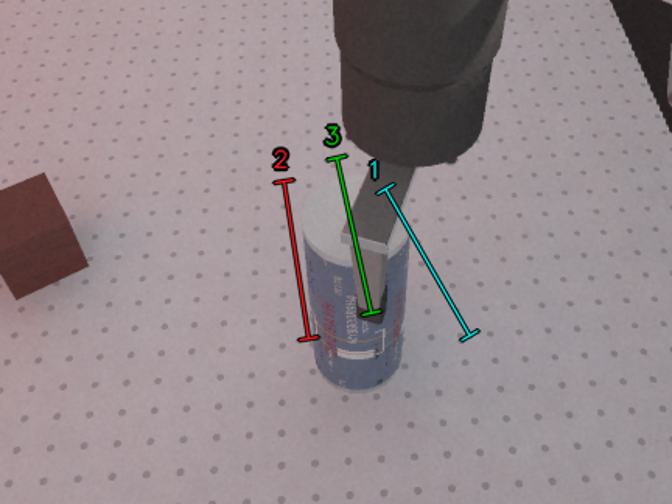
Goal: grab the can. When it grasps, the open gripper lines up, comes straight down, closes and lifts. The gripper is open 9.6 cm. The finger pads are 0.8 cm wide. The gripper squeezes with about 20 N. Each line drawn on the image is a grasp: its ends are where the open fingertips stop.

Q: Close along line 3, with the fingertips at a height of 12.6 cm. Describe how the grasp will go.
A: It's held firmly, and lifts cleanly.
